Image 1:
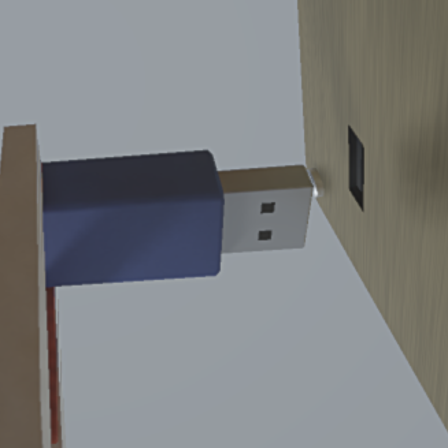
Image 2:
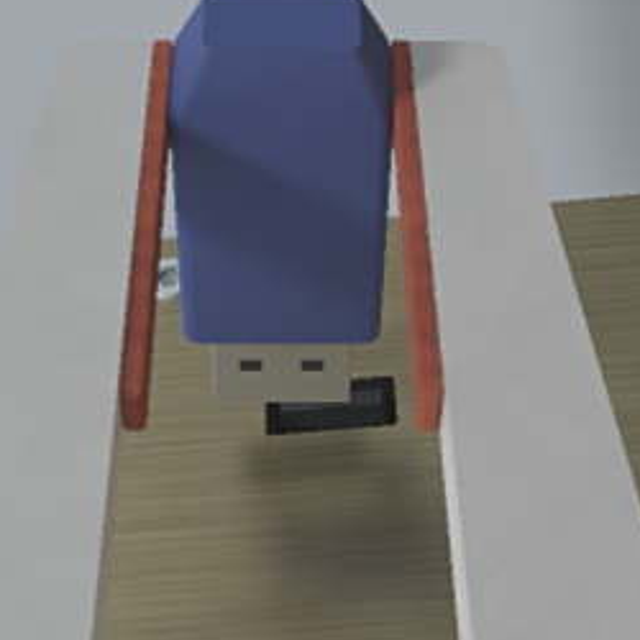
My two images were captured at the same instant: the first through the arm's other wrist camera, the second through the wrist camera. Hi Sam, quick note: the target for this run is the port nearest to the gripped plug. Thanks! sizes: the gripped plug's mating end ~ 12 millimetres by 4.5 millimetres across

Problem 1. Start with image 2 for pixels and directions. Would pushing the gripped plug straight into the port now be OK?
Not yet. Swing the gripped plug's tail end 9 deg left and 4 deg toward the camera, pivoting on its leading end. Move the gripped plug 4 mm right. Then guide it straight in.

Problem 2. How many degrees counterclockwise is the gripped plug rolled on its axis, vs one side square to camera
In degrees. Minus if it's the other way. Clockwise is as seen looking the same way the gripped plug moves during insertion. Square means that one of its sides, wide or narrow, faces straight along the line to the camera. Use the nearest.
0
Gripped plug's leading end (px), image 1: [304, 206]
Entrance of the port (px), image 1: [356, 169]
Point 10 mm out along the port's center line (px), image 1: [282, 186]
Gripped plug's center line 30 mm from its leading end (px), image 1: [85, 222]
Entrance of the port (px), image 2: [330, 405]
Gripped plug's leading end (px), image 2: [281, 380]
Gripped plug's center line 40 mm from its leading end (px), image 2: [281, 62]
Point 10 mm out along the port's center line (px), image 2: [317, 351]
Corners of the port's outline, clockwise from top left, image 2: [264, 386], [394, 375], [398, 425], [264, 436]
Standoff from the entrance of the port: 8 mm
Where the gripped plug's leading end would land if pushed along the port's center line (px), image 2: [292, 420]
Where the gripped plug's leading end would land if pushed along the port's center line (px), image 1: [359, 193]
